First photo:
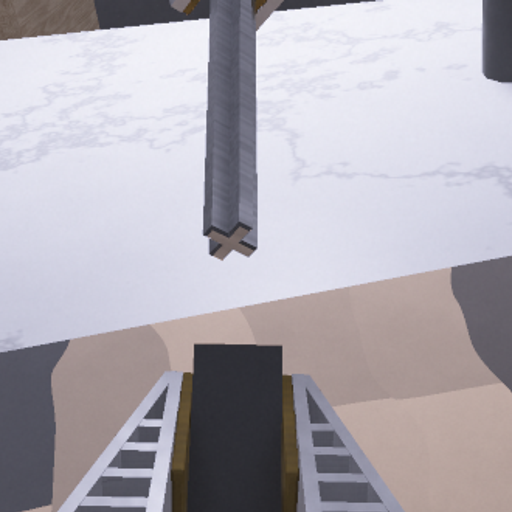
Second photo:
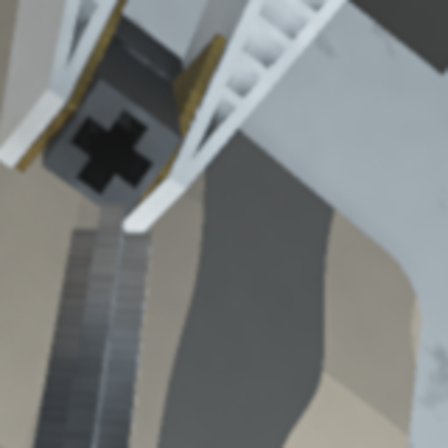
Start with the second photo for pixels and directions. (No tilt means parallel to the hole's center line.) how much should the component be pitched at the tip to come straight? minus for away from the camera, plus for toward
-7°

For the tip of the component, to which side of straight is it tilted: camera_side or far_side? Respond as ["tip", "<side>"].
["tip", "camera_side"]

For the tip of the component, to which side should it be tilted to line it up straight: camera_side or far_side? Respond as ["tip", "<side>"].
["tip", "far_side"]

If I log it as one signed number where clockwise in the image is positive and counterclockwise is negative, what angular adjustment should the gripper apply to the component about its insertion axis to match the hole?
33°

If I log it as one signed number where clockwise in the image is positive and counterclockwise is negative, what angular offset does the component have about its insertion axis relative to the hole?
-33°

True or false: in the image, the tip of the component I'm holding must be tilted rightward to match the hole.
False

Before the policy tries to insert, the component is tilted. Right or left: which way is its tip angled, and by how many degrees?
Right, 5 degrees

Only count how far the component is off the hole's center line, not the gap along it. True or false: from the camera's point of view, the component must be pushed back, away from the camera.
False

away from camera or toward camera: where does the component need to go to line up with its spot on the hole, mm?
toward camera, 3 mm

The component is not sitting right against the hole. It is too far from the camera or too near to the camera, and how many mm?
Too far from the camera, by 3 mm.
